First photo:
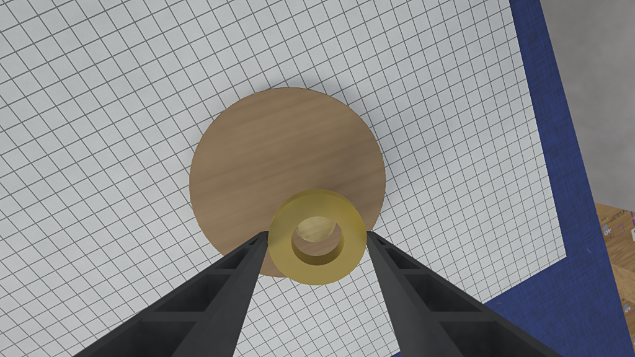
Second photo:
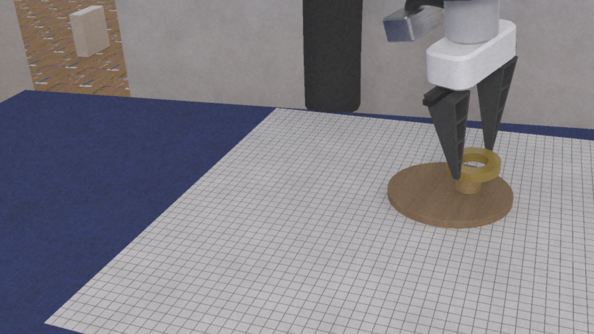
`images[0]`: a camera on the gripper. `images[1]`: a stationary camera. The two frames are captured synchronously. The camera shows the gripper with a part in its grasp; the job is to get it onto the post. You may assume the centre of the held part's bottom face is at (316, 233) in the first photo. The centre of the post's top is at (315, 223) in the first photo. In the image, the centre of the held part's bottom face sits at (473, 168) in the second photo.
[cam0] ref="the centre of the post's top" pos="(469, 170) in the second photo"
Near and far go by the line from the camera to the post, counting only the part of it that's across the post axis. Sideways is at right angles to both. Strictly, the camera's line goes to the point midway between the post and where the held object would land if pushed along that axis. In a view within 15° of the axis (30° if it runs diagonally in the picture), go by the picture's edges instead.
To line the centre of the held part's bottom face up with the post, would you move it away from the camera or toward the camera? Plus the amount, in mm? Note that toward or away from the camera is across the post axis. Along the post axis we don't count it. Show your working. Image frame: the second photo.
The second photo: leading end at (473, 168), post at (469, 170)
The first photo: leading end at (316, 233), post at (315, 223)
Let g be the gap along the axis, d the offset away from the second photo's camera, and s the offset to the right in the second photo
s ≈ 3.5 mm
In the second photo it looks 2.4 mm out along the axis: 0.89 g + 0.45 d = 2.4
In the first photo it looks -1.6 mm across the axis (right is positive): 0.98 d + 0.17 s = -1.6
Solving: g = 3.8 mm, d = -2.2 mm
So: away, 2.2 mm

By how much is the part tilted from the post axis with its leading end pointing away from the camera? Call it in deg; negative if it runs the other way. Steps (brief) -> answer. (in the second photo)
If it were straight, the part would be seen about 64° from end-on
It's seen about 58° from end-on
Its back end leans 64 - 58 = 6° toward the camera, so its leading end points away from the camera
So: +6

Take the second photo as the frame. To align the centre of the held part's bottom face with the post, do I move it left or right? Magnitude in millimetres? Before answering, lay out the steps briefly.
Leading end at (473, 168), post at (469, 170)
Gap along the axis ≈ 3.8 mm
Pushed straight on, it lands at (473, 172)
Its miss has a component of 3.8 px right
Scale that way ≈ 1.06 px/mm
Offset = 3.8 / 1.06 = 3.6 mm
So: left, 3.6 mm

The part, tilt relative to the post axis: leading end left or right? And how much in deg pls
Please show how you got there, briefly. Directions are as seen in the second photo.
Leading end at (473, 168)
10 mm back along its center line: (473, 159)
If it were straight, that would be at (474, 159)
The difference has a component of 0.5 px left
At about 1.08 px/mm, that's 0.5 / 1.08 = 0.5 mm
Its back end leans asin(0.5 / 10) = 3° that way, so its leading end points right
So: right, 3 deg

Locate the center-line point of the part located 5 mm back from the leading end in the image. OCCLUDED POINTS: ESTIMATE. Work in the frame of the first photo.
(317, 237)

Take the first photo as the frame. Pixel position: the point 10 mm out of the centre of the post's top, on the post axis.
(318, 230)

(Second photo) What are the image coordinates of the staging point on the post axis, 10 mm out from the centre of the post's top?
(470, 161)

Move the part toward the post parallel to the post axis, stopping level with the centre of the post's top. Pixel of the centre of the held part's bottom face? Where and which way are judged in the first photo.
(315, 230)

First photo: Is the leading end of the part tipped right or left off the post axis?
right
